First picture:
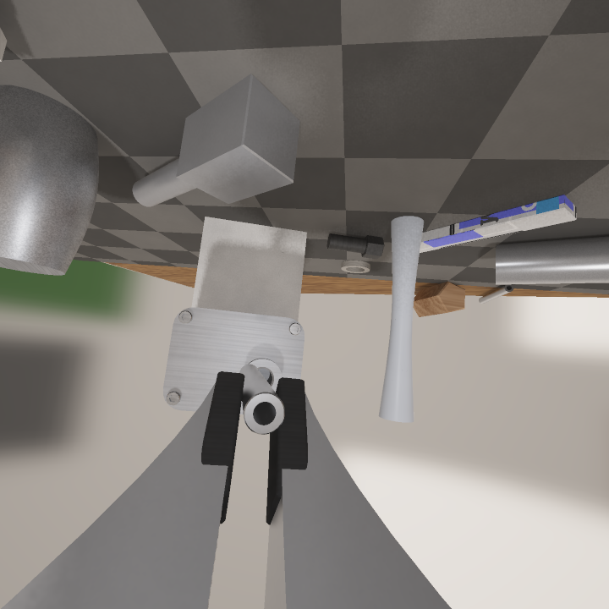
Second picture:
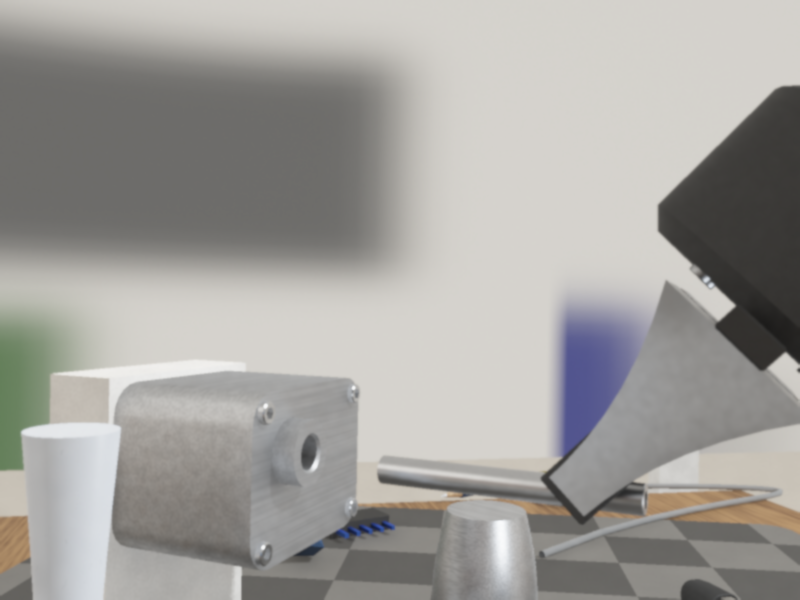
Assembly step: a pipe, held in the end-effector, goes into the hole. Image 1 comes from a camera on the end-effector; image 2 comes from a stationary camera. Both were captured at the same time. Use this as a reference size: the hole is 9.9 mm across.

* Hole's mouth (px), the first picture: (262, 379)
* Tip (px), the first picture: (249, 373)
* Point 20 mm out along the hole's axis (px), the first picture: (263, 384)
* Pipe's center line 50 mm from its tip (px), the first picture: (257, 394)
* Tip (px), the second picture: (383, 469)
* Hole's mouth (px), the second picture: (310, 453)
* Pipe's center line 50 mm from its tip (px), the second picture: (557, 489)
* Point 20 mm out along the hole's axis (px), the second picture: (374, 459)
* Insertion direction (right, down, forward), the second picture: [-0.92, -0.02, 0.38]
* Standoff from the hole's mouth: 20.0 mm
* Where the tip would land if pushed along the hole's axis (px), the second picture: (321, 462)
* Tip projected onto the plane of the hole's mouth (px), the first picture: (249, 369)
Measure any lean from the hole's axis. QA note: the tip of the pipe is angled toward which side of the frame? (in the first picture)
Left
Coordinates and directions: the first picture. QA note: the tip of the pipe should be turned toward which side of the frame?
Right
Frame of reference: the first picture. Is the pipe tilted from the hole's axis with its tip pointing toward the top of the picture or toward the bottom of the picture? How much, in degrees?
Up, 1°
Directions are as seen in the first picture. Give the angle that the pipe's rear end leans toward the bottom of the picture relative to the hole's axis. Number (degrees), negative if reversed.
1
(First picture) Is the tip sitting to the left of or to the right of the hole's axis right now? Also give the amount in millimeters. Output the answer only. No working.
Left, 5.9 mm
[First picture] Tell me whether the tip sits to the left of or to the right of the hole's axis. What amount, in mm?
Left, 5.9 mm
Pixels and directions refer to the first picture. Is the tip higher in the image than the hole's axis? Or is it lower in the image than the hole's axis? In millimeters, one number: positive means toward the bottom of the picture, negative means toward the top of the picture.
-4.4
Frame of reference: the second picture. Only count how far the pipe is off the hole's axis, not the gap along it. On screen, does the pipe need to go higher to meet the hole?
Yes
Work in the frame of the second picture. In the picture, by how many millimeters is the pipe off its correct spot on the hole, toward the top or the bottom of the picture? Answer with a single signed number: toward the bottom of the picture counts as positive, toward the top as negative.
+2.3 mm
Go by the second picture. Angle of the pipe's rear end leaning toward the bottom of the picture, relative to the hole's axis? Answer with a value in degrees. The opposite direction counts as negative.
0
